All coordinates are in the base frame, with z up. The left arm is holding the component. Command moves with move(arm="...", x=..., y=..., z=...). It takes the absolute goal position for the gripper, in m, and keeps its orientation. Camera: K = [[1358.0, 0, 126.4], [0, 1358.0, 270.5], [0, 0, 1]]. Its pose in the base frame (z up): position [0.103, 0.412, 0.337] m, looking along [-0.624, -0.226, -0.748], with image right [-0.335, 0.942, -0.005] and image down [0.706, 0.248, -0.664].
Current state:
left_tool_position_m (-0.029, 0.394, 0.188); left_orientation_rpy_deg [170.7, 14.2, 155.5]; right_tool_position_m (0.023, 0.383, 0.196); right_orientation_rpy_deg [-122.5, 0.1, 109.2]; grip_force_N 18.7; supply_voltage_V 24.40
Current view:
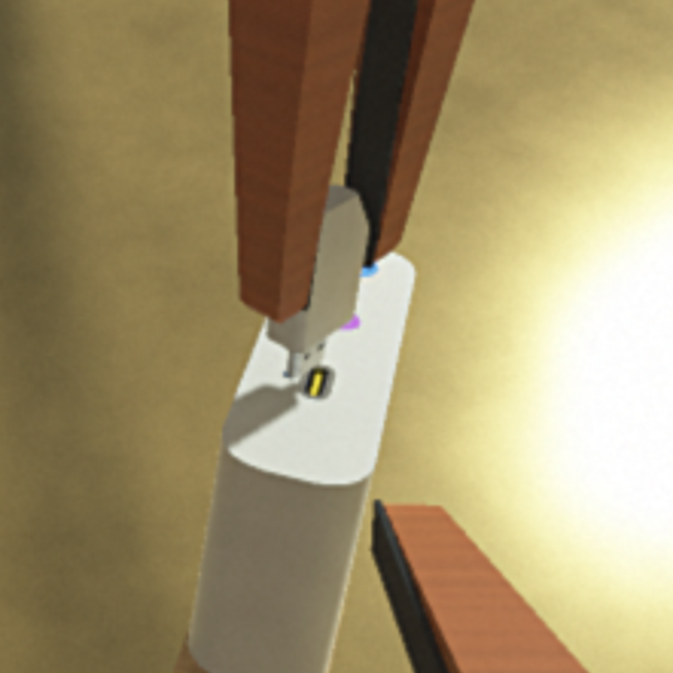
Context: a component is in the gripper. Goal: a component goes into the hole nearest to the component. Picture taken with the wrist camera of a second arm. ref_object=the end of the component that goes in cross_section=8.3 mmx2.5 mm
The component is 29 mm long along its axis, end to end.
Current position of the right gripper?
(0.023, 0.383, 0.196)
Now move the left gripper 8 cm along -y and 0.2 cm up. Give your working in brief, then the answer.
Now at (-0.029, 0.394, 0.188)
Move by (0.000, -0.080, 0.002)
x: -0.029 + 0.000 = -0.029
y: 0.394 - 0.080 = 0.314
z: 0.188 + 0.002 = 0.190
Answer: move(arm="left", x=-0.029, y=0.314, z=0.190)
